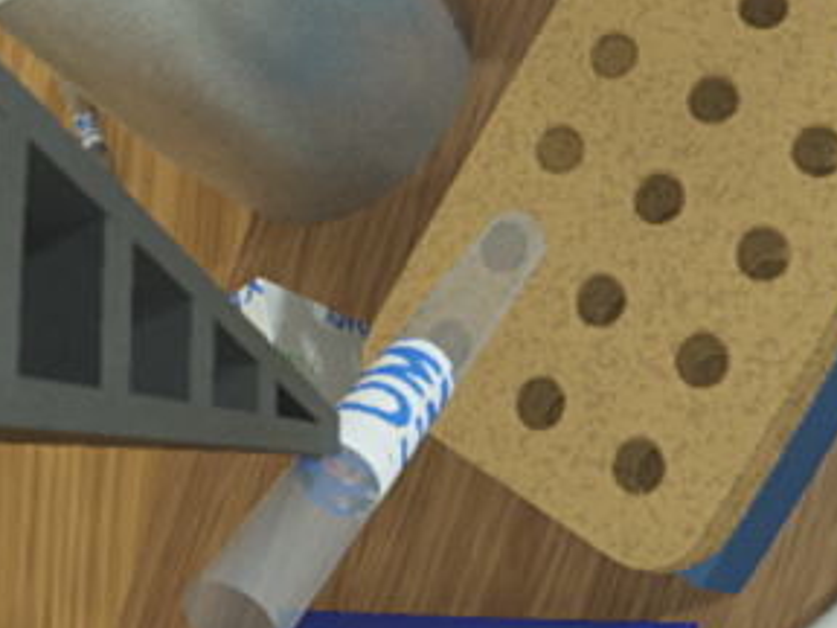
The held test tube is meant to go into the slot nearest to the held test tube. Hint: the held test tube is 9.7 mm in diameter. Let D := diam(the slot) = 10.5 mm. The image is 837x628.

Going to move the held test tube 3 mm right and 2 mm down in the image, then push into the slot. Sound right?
No. Tilt the held test tube's rear end 37 degrees up in the image, pivoting on its leading end. Then make that move, and push it straight in.
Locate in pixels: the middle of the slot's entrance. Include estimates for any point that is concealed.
(597, 300)
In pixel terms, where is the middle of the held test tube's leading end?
(517, 236)
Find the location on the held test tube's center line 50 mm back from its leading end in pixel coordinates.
(405, 388)
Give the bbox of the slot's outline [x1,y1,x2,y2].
[572, 274, 623, 326]
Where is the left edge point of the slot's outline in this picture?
(572, 302)
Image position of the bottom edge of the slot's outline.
(599, 326)
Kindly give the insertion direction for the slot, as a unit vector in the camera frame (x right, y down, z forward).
[0.50, 0.05, 0.86]
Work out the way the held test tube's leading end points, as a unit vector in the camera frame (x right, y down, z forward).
[0.43, -0.56, 0.71]
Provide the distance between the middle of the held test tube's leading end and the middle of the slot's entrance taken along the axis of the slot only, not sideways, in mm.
40 mm
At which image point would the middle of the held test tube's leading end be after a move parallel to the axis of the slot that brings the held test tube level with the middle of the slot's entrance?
(583, 292)
